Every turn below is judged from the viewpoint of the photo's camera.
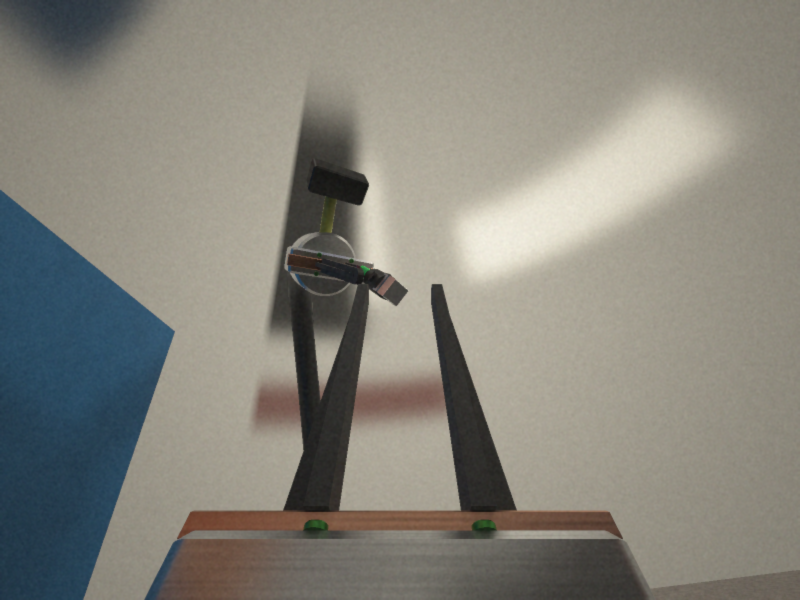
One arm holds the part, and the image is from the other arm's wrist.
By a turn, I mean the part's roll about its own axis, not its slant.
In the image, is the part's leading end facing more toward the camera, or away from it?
Toward
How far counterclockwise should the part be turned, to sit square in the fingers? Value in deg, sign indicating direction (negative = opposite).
28
